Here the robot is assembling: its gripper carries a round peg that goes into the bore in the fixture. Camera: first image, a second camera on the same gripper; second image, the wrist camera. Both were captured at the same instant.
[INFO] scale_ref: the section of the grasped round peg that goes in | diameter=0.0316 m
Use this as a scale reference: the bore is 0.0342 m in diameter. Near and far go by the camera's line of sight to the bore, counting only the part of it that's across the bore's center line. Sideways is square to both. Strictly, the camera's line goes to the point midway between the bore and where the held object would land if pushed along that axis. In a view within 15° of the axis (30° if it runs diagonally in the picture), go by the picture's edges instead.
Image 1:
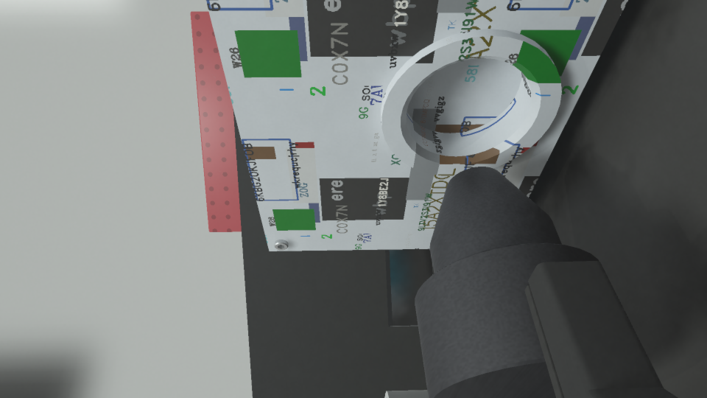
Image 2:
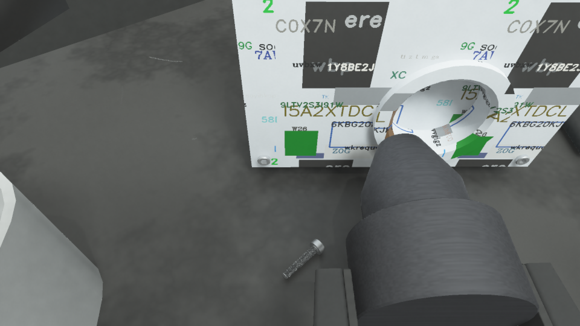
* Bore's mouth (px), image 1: (469,116)
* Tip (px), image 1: (474,185)
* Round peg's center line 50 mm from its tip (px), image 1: (524,360)
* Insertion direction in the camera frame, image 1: [-0.03, -0.77, 0.64]
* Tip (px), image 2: (399,149)
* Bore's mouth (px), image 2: (441,121)
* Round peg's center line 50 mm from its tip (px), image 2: (434,293)
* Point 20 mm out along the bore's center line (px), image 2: (458,164)
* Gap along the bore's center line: 10.5 mm
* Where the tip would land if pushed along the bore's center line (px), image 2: (393,127)
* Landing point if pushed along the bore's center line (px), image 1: (467,159)

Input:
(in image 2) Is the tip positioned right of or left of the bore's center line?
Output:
Left

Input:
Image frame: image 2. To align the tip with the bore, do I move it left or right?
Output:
Right

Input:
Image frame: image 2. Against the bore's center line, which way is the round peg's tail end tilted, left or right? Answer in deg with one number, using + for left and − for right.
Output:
1
